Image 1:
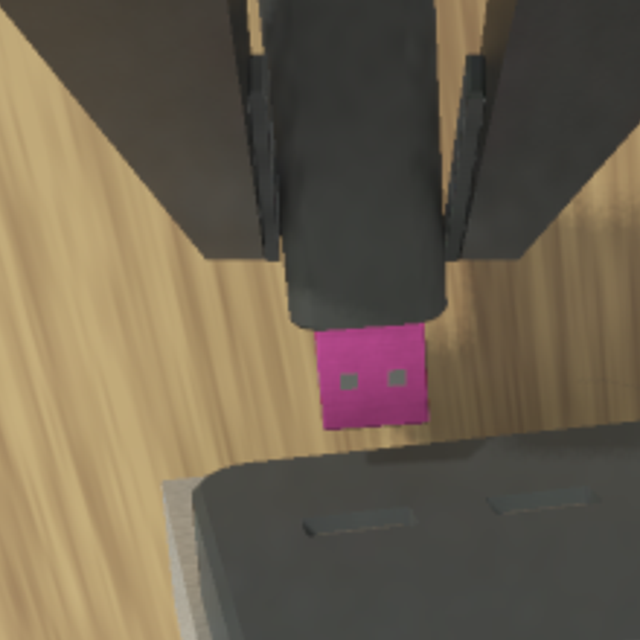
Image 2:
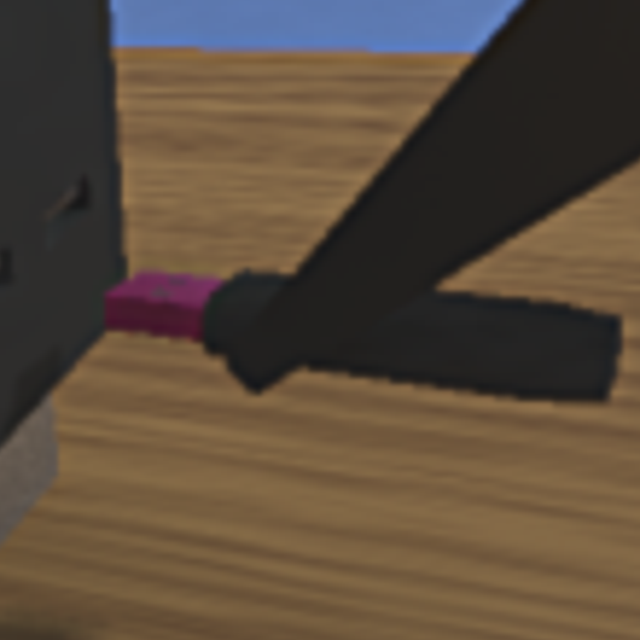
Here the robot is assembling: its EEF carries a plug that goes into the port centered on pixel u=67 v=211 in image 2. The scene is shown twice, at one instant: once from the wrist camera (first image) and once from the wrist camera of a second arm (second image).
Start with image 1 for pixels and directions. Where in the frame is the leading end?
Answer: (375, 420)

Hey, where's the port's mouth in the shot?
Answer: (359, 521)

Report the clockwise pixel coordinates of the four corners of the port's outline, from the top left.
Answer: (299, 518), (408, 506), (419, 523), (307, 536)

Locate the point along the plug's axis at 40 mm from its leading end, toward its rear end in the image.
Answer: (349, 40)

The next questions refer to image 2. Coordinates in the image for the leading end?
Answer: (122, 299)

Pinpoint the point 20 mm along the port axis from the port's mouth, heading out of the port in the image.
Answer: (229, 233)

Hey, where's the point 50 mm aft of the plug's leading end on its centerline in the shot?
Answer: (602, 357)

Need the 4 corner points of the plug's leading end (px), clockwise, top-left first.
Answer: (103, 293), (140, 268), (140, 303), (103, 330)

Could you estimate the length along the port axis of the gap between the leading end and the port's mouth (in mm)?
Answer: 8.3 mm

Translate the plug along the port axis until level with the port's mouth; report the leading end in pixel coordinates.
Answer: (58, 288)

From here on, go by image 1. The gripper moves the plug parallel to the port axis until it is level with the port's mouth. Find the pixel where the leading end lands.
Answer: (377, 488)

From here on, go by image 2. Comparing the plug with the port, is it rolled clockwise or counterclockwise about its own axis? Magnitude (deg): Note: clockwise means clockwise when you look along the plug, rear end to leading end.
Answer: clockwise, 11°

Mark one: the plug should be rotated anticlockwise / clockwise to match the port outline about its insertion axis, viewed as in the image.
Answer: anticlockwise

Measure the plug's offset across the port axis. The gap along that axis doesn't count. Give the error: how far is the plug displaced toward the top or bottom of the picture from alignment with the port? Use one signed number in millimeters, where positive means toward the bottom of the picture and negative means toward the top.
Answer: +9.5 mm

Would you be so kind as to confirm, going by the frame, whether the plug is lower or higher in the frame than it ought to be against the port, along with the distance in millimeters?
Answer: Lower, 9.5 mm

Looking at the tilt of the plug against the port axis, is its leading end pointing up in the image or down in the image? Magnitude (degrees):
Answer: down, 2°

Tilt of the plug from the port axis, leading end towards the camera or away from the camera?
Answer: towards

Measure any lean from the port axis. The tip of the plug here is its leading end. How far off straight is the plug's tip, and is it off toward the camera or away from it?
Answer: 2°, toward the camera

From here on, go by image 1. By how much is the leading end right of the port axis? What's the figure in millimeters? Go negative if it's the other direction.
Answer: 2.2

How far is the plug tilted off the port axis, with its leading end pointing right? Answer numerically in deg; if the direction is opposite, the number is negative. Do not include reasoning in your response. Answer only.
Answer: 2
